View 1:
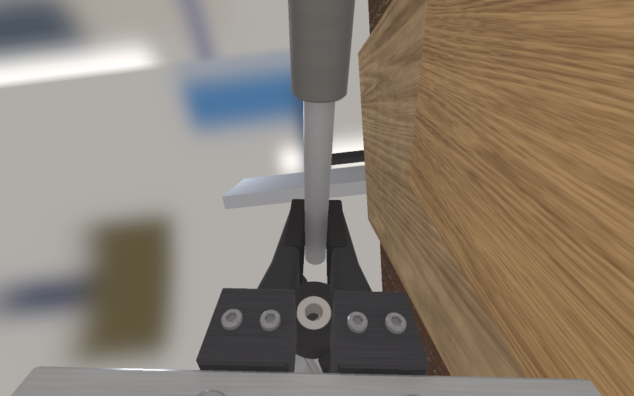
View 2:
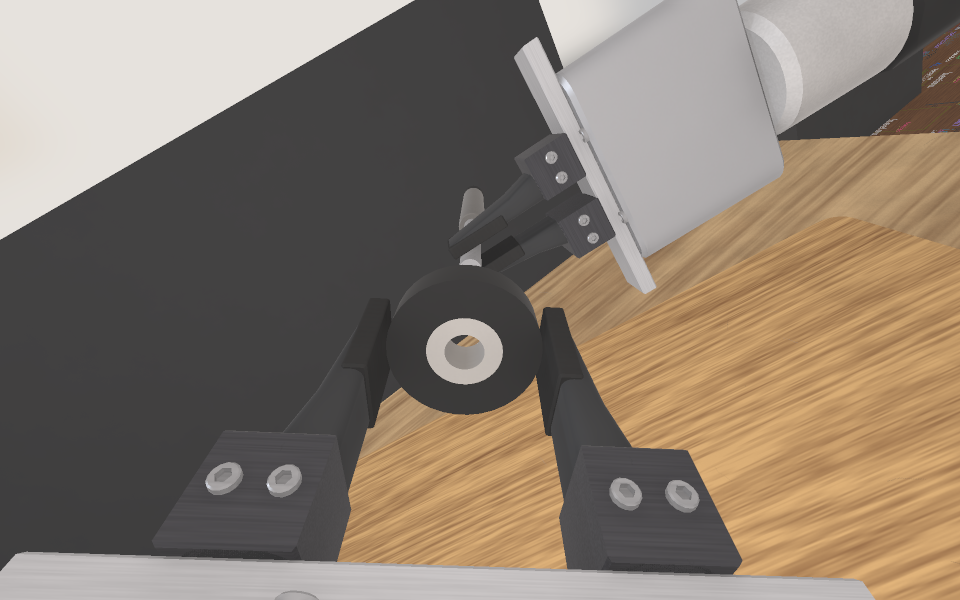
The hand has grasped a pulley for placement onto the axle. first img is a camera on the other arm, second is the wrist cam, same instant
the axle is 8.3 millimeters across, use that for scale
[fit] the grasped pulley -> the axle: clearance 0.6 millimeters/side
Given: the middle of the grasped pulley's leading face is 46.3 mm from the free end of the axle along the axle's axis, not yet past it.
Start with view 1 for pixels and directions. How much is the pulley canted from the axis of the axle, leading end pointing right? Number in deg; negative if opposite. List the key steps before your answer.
Leading end at (313, 311)
10 mm back along its center line: (313, 321)
If it were straight, that would be at (313, 321)
The difference has a component of 0.0 px right
At about 1.84 px/mm, that's 0.0 / 1.84 = 0.0 mm
Its back end leans asin(0.0 / 10) = 0° that way
Final answer: 0
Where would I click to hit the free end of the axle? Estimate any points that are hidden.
(315, 256)
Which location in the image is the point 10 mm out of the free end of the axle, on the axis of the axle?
(315, 271)
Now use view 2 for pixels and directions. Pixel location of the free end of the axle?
(470, 269)
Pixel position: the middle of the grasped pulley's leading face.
(465, 331)
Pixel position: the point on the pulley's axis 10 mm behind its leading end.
(464, 351)
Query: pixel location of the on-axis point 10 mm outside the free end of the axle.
(469, 279)
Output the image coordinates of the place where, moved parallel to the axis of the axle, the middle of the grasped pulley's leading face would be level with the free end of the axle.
(468, 270)
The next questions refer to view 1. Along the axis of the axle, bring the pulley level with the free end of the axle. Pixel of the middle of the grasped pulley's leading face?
(315, 255)
